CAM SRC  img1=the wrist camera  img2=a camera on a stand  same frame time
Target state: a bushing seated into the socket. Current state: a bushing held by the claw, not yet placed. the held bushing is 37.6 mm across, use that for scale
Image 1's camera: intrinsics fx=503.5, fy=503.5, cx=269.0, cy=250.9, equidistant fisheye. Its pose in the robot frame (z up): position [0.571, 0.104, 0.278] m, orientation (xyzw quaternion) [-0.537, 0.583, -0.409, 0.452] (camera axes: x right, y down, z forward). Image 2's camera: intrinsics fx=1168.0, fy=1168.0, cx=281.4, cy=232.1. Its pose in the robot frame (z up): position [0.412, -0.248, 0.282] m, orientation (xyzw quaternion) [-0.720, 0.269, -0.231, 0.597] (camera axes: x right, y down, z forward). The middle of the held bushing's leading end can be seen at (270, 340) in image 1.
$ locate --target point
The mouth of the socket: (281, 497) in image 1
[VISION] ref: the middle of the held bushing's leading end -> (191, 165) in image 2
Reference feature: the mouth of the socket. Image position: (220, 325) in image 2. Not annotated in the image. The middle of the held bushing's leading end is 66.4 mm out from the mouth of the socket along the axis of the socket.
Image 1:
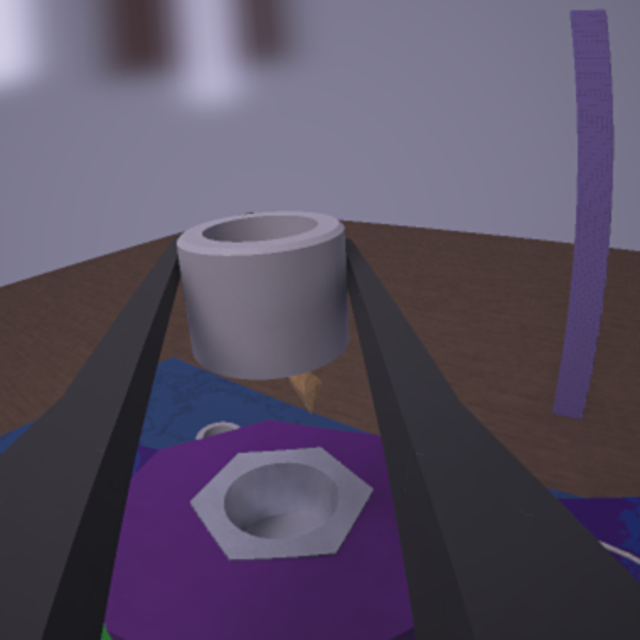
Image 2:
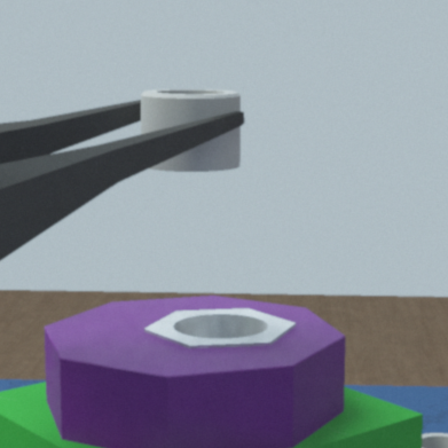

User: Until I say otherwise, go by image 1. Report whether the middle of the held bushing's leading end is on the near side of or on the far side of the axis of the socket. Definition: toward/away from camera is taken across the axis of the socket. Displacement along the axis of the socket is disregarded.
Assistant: near side
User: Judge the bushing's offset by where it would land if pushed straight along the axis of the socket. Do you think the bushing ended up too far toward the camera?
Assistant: Yes
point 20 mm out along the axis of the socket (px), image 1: (276, 452)
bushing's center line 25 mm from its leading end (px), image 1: (261, 240)
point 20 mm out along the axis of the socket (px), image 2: (220, 277)
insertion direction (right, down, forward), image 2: [-0.01, 0.98, 0.18]
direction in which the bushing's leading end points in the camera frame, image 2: [-0.01, 0.98, 0.18]
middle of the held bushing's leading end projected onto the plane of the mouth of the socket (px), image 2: (191, 333)
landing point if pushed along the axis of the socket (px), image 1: (289, 532)
